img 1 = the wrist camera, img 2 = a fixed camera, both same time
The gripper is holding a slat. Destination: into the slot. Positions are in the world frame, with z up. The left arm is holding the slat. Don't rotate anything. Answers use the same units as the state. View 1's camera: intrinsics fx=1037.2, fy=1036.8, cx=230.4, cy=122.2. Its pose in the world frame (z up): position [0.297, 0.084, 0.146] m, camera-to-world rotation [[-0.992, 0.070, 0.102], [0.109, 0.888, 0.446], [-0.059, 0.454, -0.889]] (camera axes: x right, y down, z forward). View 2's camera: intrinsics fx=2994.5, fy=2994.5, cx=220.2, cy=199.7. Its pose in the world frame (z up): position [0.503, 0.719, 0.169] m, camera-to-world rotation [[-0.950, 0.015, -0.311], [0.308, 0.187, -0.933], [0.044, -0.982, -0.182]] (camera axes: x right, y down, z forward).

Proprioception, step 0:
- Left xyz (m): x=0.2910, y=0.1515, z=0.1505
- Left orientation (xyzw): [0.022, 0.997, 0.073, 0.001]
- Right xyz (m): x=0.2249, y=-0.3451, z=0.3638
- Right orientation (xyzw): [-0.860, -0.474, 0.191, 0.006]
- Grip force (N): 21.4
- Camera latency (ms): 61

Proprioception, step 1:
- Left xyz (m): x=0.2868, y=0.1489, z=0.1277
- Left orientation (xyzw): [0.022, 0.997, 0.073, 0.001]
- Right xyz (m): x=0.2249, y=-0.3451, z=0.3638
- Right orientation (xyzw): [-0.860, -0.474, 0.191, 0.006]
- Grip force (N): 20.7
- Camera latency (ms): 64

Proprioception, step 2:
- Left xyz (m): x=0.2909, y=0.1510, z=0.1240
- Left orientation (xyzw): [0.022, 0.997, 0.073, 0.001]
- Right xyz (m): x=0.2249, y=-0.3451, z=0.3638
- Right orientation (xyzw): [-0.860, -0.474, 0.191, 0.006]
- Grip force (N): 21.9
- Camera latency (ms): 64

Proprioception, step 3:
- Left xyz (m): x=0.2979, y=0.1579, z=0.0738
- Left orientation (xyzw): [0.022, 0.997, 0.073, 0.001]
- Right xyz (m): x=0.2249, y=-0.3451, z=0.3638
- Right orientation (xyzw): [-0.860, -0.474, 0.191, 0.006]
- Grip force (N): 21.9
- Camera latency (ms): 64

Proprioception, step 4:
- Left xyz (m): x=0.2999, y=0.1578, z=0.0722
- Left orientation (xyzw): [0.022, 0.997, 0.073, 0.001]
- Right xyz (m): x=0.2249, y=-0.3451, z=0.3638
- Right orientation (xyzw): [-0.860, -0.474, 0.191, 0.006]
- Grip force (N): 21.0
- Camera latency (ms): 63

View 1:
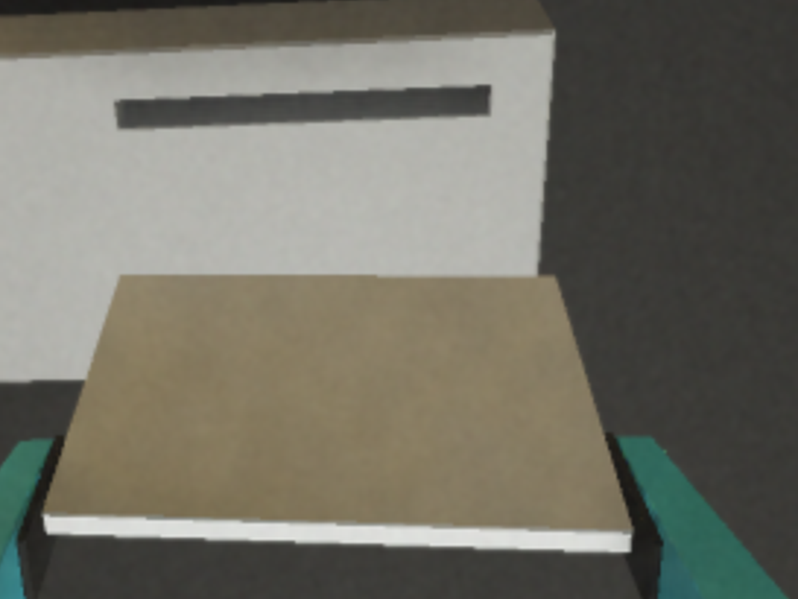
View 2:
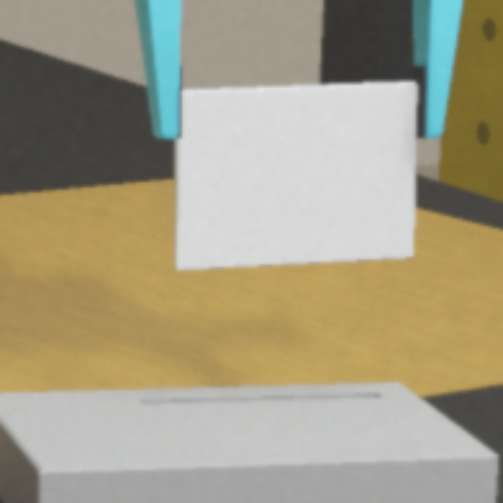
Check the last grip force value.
21.0 N

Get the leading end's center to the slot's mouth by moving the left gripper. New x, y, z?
x=0.3030, y=0.1497, z=0.0418

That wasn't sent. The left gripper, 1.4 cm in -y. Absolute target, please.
x=0.2999, y=0.1438, z=0.0722
